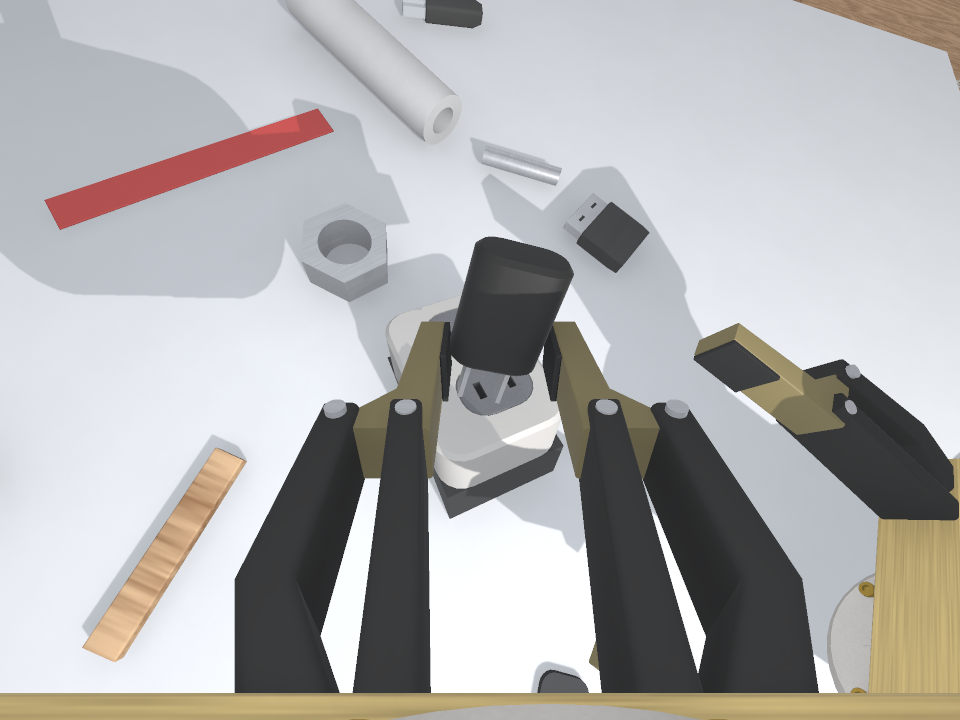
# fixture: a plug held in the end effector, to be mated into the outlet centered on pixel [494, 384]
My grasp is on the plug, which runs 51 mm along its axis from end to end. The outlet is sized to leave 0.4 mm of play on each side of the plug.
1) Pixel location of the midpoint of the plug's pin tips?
[477, 394]
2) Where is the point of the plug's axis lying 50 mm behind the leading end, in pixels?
[525, 257]
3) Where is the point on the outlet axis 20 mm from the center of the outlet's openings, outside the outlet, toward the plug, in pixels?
[497, 353]
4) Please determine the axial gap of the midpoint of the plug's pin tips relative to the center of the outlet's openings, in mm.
18 mm
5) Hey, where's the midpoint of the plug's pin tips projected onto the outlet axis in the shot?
[497, 356]
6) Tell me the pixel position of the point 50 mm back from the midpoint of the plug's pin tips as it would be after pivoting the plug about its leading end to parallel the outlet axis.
[482, 283]
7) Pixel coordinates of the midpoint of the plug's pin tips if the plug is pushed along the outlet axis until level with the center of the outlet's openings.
[476, 420]
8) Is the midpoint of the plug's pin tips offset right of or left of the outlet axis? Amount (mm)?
Left, 6 mm
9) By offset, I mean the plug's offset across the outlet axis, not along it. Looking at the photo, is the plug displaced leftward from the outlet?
Yes
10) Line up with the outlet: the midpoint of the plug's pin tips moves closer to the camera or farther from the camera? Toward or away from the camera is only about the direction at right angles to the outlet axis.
Farther
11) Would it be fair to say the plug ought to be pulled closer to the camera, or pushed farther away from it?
pushed
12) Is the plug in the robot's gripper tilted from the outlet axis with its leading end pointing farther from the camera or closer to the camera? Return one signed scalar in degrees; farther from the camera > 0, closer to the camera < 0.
-18
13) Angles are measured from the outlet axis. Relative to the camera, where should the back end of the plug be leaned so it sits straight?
Toward the camera
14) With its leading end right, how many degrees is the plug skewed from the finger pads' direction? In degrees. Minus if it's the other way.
-15
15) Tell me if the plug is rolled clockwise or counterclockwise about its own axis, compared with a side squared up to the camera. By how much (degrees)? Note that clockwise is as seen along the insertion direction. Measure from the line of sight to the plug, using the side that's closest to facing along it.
Counterclockwise, 14°
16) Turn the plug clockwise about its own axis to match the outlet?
No
